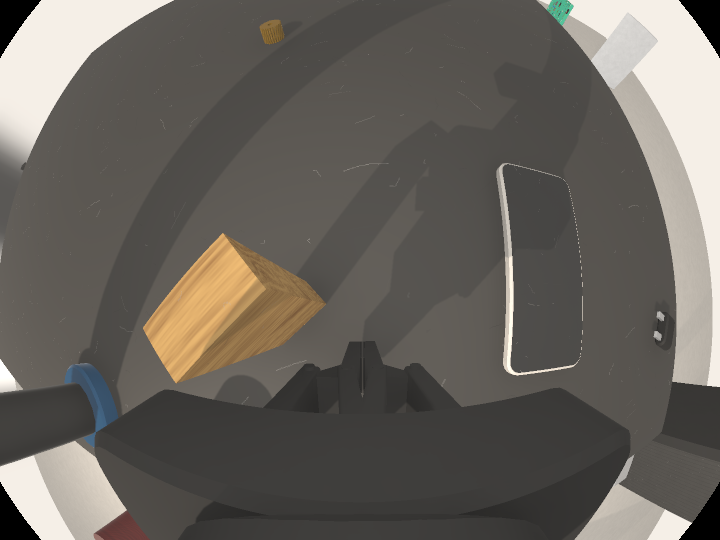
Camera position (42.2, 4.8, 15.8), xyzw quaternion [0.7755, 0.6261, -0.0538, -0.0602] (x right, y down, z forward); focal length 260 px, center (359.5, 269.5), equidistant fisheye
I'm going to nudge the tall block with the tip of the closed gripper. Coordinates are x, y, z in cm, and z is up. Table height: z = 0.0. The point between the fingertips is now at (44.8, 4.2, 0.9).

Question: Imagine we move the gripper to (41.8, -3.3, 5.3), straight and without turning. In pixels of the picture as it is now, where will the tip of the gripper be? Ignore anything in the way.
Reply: (192, 331)

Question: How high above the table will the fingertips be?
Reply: 5.3 cm

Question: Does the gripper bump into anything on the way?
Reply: Yes
